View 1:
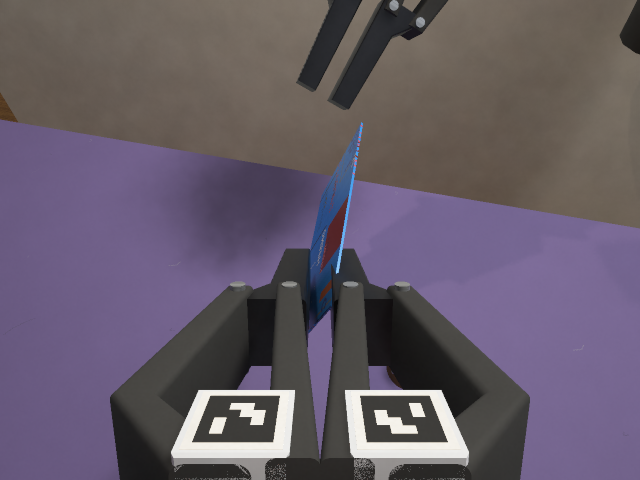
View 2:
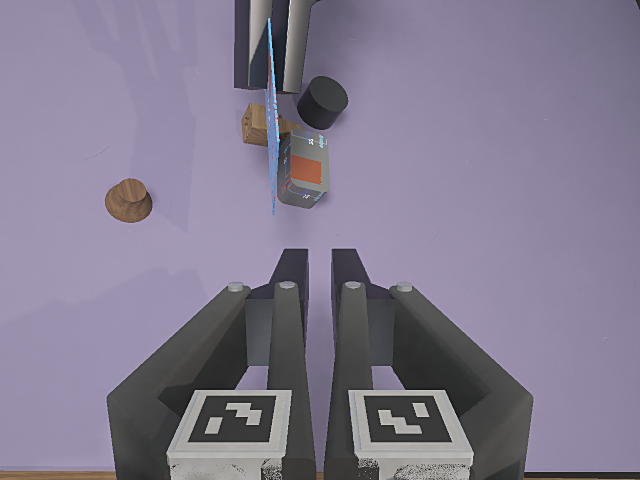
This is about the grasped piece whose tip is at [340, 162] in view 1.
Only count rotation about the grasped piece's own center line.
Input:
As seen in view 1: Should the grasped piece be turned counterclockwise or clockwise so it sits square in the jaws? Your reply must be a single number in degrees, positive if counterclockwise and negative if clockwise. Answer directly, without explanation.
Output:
18
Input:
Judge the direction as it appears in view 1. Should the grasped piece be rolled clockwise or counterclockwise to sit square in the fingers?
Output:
Counterclockwise
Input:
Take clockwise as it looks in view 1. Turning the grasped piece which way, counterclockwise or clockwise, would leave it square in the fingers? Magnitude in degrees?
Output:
Counterclockwise, 18 degrees
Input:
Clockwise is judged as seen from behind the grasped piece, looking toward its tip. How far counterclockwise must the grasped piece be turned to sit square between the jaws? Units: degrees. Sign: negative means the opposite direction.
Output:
18
